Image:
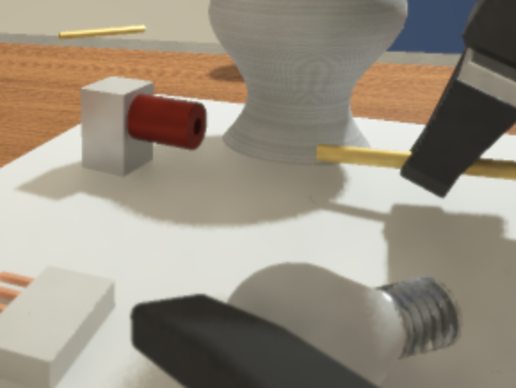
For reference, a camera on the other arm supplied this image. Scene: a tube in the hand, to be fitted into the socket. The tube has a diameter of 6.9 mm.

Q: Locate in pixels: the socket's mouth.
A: (197, 126)

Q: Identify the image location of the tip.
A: (318, 152)

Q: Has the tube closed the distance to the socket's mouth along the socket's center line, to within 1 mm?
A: No

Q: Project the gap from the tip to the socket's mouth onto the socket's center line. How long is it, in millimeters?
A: 45.1 mm

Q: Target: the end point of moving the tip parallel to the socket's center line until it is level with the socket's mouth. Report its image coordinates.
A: (214, 134)

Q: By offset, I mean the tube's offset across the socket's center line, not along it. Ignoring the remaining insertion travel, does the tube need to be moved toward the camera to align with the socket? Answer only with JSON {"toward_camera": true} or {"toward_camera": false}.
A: {"toward_camera": true}

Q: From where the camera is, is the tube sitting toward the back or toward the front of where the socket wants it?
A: back

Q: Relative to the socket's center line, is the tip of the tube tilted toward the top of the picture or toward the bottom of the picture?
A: Down

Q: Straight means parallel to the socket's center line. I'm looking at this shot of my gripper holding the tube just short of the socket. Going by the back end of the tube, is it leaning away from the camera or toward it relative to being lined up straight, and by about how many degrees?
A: Away from the camera, 2.8°
